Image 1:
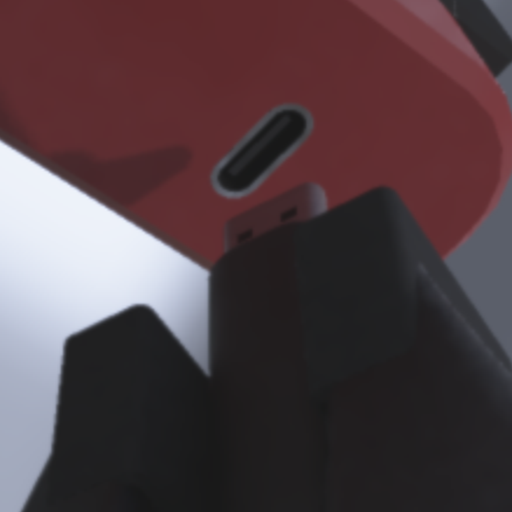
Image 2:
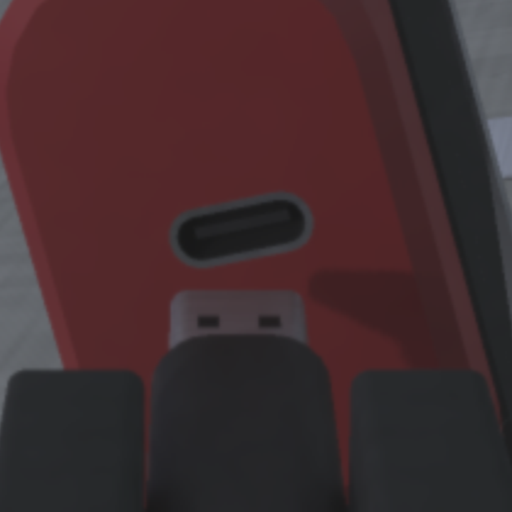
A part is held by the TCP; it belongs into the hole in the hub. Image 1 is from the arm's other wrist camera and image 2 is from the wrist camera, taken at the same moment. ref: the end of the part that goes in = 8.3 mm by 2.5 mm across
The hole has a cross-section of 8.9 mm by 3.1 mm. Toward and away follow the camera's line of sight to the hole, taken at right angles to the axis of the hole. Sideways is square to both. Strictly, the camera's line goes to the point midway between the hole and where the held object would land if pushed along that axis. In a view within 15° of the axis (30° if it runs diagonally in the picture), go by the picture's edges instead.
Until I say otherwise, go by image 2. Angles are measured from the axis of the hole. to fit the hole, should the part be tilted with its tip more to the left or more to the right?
right
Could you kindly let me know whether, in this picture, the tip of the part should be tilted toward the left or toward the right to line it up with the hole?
The tip should be tilted toward the right.
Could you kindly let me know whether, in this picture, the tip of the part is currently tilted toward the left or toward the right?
The tip is tilted toward the left.
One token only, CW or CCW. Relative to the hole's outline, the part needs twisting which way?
CCW
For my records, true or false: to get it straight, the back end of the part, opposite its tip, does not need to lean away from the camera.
True
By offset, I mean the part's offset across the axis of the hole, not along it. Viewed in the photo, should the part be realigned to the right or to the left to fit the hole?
Left
